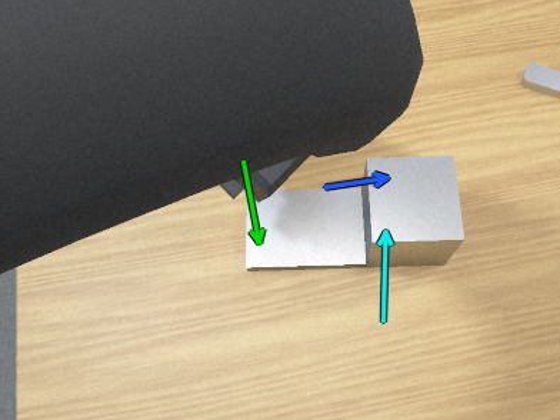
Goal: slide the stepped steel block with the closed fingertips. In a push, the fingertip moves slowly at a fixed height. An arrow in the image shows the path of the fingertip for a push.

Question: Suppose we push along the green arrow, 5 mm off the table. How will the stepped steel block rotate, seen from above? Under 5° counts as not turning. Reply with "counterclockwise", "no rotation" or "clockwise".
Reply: counterclockwise

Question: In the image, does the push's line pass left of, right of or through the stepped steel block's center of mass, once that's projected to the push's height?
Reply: Left of it

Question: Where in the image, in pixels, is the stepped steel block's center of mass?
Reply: (386, 217)

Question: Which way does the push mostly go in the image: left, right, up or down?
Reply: down

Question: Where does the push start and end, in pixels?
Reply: From (243, 161) to (259, 242)
